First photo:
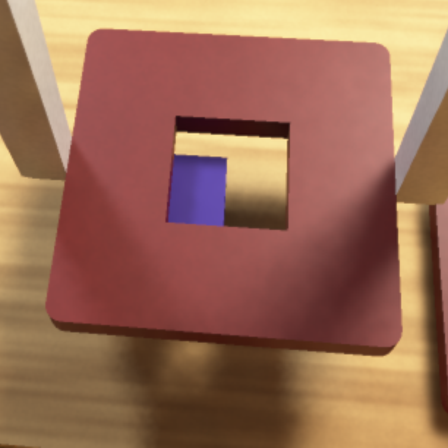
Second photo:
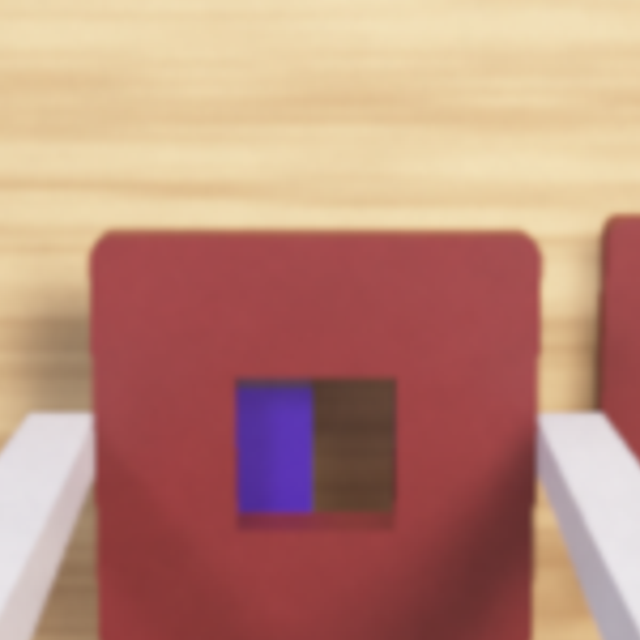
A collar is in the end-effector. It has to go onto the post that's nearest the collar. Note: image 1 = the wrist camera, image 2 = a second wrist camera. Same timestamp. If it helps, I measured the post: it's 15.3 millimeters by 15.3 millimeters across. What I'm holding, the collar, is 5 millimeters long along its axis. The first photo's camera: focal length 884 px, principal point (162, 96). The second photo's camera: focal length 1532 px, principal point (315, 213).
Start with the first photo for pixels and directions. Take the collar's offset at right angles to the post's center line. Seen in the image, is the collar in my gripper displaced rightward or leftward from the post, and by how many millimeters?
Rightward, 8.3 mm
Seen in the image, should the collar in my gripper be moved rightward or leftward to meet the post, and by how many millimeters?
Leftward, 8.3 mm
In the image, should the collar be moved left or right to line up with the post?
Left
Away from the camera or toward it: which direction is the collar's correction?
Toward the camera.
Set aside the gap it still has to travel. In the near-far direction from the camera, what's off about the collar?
It's too far from the camera.
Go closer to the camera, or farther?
Closer.
